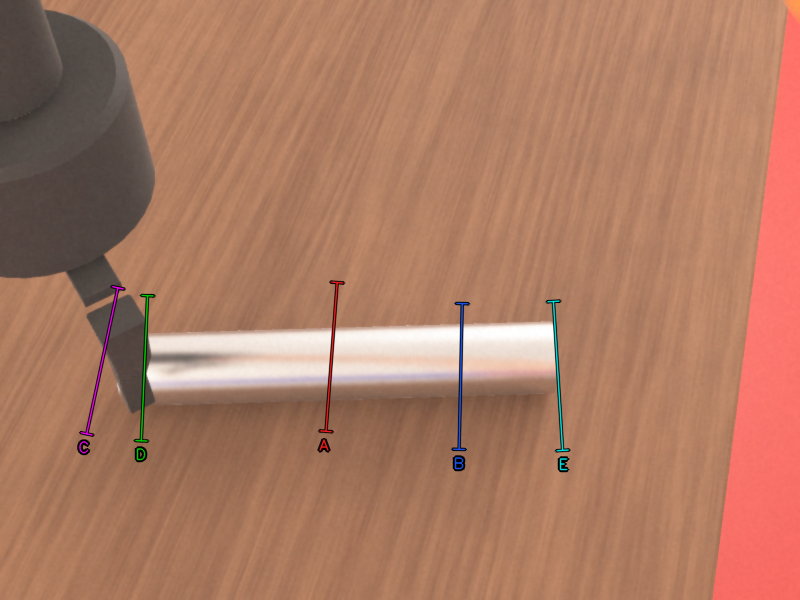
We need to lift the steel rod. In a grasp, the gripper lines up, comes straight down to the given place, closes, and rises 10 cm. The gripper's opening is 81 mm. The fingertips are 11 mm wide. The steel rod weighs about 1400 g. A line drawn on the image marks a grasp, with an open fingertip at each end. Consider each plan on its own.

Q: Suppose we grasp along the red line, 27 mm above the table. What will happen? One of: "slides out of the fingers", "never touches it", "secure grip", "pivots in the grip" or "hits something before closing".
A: slides out of the fingers

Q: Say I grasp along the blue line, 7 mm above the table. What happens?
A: It swings in the fingers, since they grip too far from its center of mass.
